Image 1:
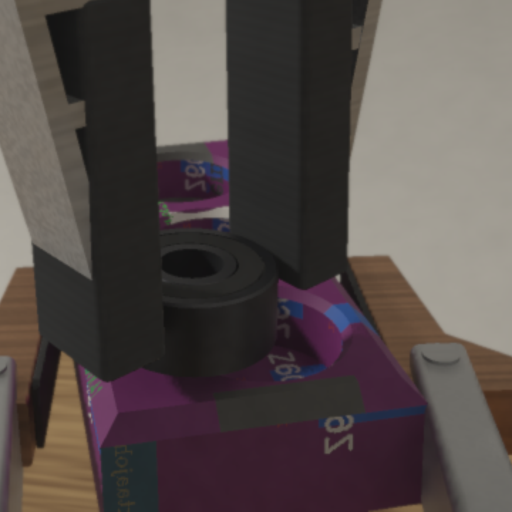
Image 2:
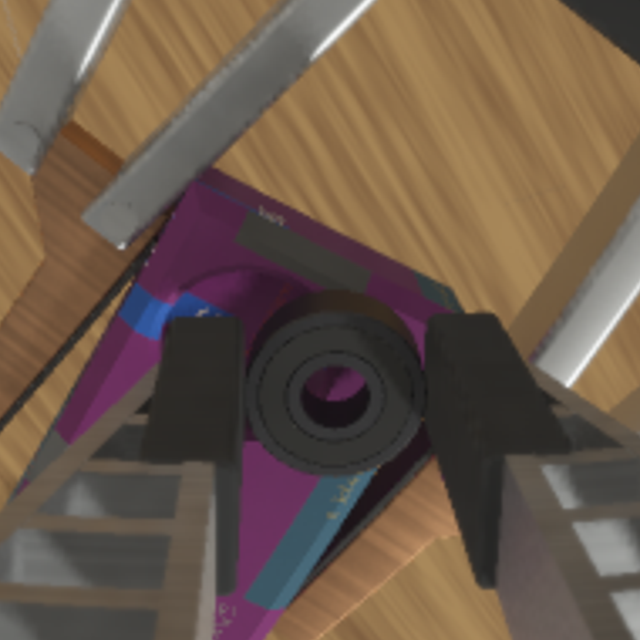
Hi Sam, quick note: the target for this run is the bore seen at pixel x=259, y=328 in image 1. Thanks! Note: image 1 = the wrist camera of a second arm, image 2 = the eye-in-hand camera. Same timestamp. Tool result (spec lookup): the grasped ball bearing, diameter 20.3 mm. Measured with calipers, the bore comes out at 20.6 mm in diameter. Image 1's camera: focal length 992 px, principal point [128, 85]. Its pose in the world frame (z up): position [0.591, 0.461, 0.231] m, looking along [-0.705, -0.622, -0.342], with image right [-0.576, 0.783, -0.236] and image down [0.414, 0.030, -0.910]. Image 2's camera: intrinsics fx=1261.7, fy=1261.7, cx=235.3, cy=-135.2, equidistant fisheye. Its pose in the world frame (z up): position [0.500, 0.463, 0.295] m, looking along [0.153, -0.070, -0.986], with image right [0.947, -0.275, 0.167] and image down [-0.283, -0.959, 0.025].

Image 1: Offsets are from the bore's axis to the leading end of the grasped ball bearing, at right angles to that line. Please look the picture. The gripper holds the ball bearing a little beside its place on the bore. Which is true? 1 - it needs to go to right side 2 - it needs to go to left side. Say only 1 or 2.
1
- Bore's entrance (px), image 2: [243, 355]
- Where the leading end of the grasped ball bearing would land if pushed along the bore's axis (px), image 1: [191, 356]
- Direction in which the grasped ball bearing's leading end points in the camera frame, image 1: [0.01, 0.96, 0.28]
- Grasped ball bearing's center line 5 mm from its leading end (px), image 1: [191, 291]
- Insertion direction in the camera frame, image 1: [0.04, 0.95, 0.30]
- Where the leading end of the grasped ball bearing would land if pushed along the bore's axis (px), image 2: [332, 360]
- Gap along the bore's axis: 3.7 mm
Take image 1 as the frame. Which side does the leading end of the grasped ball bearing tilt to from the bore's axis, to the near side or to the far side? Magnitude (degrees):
1° to the near side
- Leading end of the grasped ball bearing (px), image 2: [334, 370]
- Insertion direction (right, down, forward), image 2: [0.02, 0.05, 1.00]
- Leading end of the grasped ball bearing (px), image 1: [190, 329]
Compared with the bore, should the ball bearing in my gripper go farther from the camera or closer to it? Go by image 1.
It should go farther from the camera.
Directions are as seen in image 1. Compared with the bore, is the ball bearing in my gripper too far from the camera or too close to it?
It's too close to the camera.
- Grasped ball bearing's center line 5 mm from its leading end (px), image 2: [334, 385]
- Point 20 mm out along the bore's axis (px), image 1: [258, 181]
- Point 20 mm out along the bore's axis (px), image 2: [240, 417]
